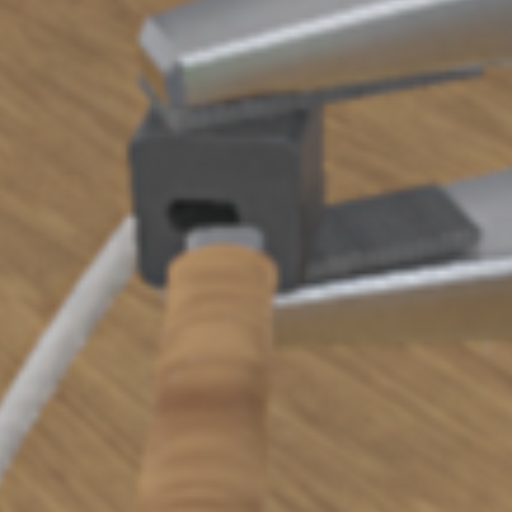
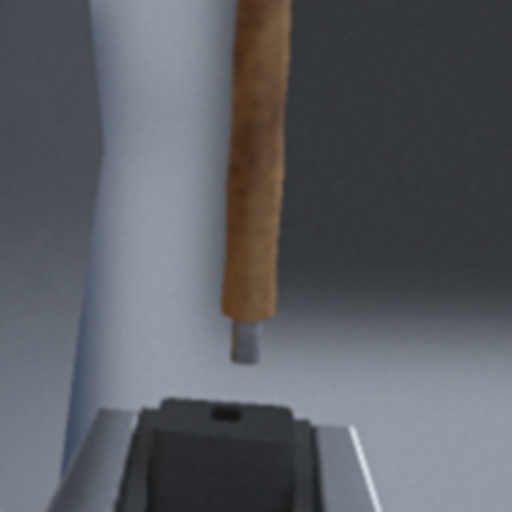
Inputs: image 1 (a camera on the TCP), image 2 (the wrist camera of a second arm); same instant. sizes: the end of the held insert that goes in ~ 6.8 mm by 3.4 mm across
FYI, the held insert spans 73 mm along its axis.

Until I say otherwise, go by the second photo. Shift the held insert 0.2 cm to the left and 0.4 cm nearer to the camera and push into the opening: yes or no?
No. That move goes the wrong way. Tilt the held insert's tail end 8° further from the camera, pivoting on its tip. Shift the held insert 0.2 cm to the left and 0.4 cm further from the camera. Then guide it straight in.
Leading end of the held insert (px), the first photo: (225, 243)
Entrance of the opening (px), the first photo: (203, 216)
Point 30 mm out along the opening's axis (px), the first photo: (133, 383)
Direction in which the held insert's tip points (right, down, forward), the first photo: [0.05, -0.54, 0.84]
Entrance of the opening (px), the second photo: (225, 414)
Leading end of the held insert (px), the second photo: (245, 355)
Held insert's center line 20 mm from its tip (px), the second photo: (253, 188)
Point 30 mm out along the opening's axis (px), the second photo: (244, 171)
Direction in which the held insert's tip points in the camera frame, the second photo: [-0.05, 0.97, 0.23]
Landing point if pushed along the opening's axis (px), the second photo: (239, 423)
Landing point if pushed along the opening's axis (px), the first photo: (241, 202)
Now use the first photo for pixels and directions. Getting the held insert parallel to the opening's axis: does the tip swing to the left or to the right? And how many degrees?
8° right
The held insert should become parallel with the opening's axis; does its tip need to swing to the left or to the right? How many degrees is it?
8° right
